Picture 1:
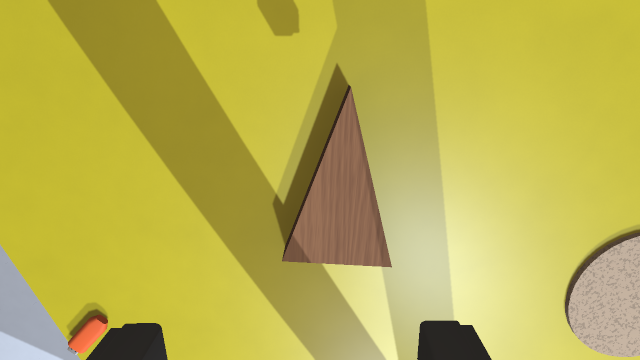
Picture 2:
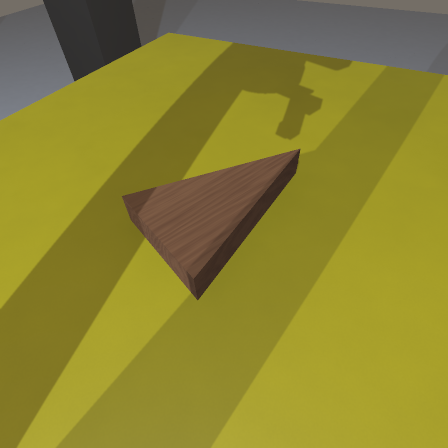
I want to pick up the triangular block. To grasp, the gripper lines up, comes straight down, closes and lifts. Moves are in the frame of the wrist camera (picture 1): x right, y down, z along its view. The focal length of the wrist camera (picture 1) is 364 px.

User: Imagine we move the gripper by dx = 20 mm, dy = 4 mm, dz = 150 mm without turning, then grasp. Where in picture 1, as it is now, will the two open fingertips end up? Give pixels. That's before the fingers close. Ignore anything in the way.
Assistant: (287, 250) and (388, 249)

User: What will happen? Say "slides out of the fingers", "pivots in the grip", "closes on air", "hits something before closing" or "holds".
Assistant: hits something before closing
